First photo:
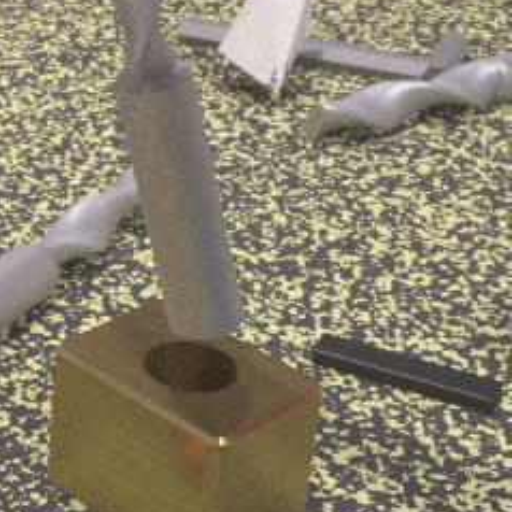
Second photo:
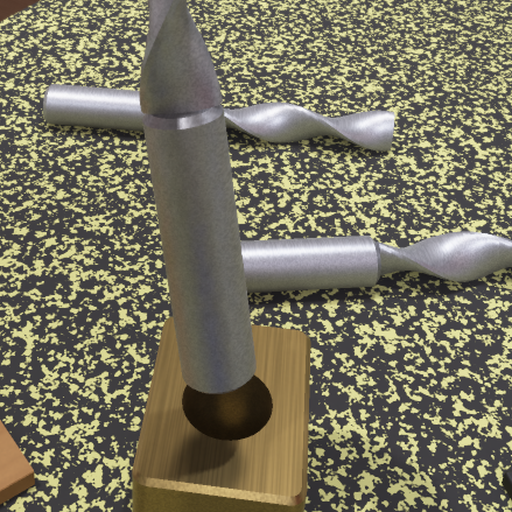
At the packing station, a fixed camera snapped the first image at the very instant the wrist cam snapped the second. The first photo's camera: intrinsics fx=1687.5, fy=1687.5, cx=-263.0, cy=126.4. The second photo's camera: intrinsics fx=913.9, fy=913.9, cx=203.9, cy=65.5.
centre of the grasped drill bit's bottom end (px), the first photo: [208, 325]
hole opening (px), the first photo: [190, 366]
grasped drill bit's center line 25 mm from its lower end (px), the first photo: [180, 200]
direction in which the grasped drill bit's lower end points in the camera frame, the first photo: [0.29, 0.88, 0.37]
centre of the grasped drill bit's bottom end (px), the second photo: [220, 375]
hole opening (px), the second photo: [227, 401]
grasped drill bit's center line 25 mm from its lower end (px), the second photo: [201, 246]
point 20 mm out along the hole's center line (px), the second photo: [233, 322]
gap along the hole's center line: 11.1 mm
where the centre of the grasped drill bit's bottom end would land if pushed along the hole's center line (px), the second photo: [216, 418]
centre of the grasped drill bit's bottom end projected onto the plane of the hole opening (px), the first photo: [202, 379]
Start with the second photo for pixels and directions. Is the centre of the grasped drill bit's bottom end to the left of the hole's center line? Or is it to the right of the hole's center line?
left
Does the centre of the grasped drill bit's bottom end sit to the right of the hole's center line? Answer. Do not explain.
no
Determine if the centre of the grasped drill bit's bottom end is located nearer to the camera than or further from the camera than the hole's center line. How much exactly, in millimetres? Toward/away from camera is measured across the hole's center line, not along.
nearer, 3.9 mm
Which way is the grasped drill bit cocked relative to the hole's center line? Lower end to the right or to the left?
right
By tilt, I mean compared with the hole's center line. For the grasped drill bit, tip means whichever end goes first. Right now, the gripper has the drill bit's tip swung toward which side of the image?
Right
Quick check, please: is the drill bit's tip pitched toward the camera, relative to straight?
Yes
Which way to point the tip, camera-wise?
Away from the camera.
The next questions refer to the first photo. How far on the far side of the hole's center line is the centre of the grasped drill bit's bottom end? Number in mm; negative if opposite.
-3.6
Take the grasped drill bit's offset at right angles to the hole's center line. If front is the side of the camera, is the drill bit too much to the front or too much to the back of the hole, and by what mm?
Too much to the front, 3.6 mm.
